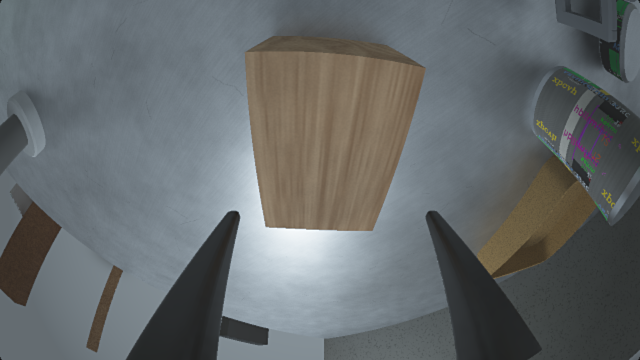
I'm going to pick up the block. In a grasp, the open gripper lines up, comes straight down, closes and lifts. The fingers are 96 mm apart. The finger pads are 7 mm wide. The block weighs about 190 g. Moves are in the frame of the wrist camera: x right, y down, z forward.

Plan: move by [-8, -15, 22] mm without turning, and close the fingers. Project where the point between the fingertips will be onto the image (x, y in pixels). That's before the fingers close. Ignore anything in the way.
[319, 184]

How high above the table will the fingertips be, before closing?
34 mm

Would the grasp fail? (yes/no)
no

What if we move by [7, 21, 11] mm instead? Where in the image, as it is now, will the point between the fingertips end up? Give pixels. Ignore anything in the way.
[347, 251]

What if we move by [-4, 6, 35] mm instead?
[326, 217]

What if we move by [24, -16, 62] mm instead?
[361, 182]

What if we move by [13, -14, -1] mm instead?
[364, 187]
